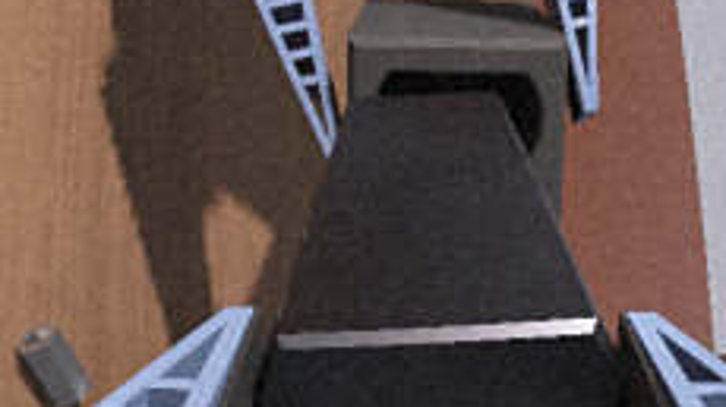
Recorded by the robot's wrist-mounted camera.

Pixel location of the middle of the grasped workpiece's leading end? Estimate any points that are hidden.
(425, 142)

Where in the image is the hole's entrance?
(457, 122)

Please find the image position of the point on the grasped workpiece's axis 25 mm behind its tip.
(426, 167)

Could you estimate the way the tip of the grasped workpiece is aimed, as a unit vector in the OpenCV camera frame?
[-0.02, -0.19, 0.98]

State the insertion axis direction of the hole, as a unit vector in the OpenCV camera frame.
[-0.01, -0.20, 0.98]

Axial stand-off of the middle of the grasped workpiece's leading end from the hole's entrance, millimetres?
Unclear when looking along the axis: roughly 6 to 34 mm. A look from the side would settle it.

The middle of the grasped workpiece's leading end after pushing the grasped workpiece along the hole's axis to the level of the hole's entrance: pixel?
(425, 131)

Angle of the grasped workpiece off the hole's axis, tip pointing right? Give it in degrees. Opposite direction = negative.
-1

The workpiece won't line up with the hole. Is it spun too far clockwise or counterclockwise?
It's spun 4° too far counterclockwise.

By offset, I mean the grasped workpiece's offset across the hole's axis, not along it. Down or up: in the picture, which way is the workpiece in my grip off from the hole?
down

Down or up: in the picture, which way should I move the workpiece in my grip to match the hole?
up
